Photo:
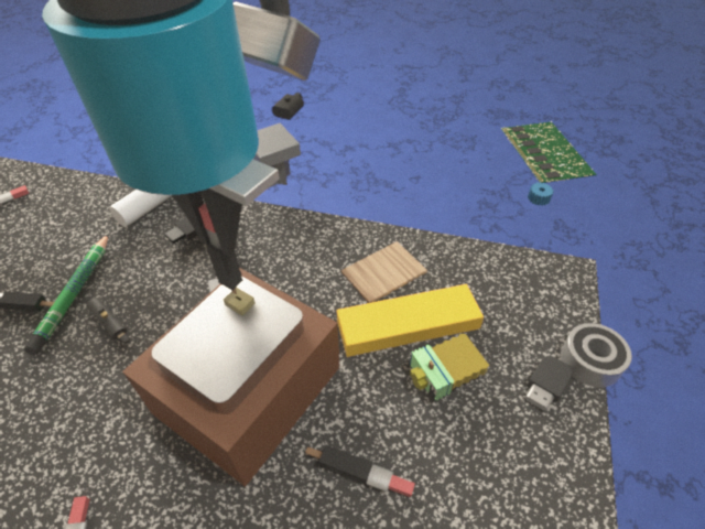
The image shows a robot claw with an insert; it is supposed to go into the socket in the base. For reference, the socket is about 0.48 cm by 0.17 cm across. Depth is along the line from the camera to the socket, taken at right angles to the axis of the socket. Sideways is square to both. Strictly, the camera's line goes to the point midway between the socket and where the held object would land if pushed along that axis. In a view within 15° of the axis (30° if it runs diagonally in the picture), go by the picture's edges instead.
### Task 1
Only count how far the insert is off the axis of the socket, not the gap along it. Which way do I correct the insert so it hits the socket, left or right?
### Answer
right
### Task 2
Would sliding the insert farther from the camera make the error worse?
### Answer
Yes
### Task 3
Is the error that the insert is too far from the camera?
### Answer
Yes
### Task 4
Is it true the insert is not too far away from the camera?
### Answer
No
